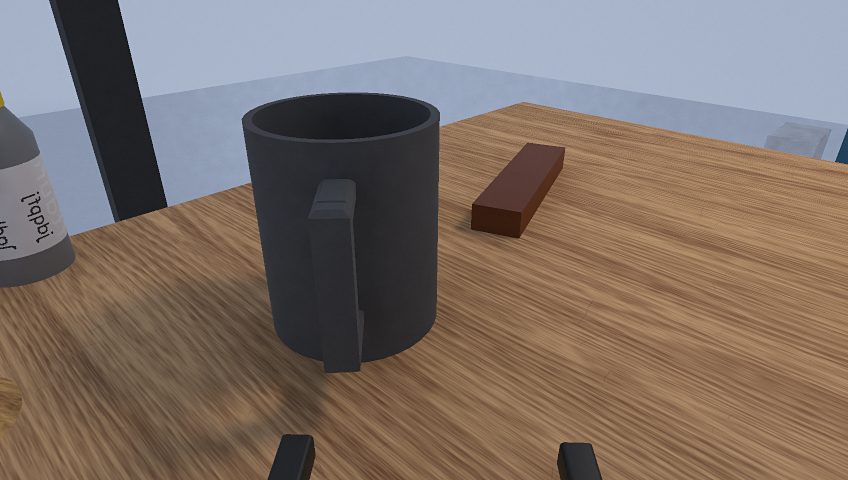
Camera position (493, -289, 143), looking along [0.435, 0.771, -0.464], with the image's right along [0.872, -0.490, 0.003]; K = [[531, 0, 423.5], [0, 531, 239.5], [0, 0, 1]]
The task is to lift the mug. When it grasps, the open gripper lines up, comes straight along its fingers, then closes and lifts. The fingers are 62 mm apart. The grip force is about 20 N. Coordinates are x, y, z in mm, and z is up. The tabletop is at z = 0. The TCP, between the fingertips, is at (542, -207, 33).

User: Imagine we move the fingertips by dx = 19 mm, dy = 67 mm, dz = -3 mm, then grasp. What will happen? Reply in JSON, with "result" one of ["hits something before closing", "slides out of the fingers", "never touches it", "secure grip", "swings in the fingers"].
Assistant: {"result": "secure grip"}
